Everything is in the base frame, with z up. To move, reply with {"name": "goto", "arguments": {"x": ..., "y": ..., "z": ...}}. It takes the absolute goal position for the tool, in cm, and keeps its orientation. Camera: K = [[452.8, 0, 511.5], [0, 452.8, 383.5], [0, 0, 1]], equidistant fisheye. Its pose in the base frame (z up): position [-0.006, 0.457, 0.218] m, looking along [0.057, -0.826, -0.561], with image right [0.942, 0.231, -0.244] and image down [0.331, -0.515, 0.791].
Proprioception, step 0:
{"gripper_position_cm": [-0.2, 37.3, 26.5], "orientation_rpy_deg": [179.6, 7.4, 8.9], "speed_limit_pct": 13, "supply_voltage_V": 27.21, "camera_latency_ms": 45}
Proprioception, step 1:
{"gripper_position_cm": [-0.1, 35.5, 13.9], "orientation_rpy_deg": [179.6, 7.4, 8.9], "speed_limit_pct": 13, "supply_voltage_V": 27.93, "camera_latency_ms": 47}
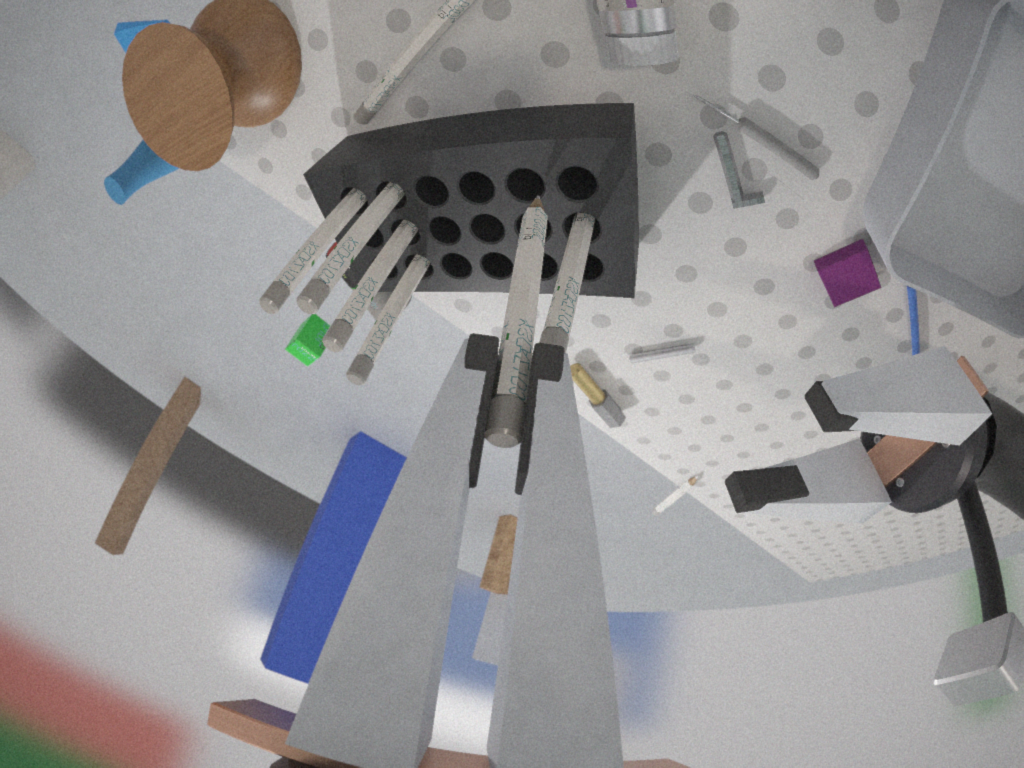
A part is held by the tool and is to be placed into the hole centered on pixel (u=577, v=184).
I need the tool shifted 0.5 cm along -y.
{"name": "goto", "arguments": {"x": -0.1, "y": 35.0, "z": 13.9}}

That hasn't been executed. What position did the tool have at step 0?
[-0.2, 37.3, 26.5]
